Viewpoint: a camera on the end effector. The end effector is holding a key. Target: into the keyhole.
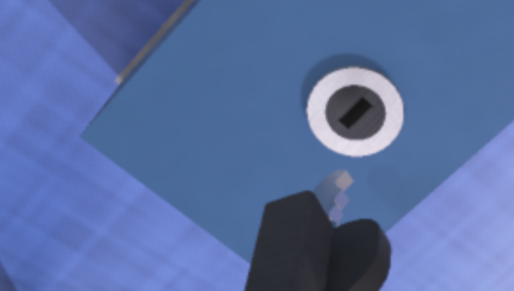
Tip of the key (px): (335, 178)
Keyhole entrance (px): (355, 113)
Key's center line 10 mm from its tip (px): (331, 198)
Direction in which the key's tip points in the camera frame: [-0.01, -0.40, 0.92]
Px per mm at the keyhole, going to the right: 4.4
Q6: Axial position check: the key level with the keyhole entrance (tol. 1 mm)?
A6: No
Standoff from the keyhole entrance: 21.9 mm
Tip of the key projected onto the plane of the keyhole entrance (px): (342, 132)
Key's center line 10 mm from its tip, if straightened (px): (332, 202)
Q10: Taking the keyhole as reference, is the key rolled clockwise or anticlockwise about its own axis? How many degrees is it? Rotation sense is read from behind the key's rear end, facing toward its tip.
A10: 16° clockwise
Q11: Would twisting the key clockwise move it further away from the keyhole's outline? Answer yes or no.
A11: Yes
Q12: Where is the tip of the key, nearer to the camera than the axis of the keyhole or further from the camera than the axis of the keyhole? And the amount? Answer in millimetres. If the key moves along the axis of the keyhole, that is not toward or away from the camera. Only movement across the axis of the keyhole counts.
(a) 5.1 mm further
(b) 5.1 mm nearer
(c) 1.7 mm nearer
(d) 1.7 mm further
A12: a
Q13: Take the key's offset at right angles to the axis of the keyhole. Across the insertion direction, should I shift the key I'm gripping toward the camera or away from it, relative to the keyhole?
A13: I should shift it toward the camera.
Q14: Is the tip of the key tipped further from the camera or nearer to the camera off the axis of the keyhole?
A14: Further
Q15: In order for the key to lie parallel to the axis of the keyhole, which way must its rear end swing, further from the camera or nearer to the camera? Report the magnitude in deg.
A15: 5° further
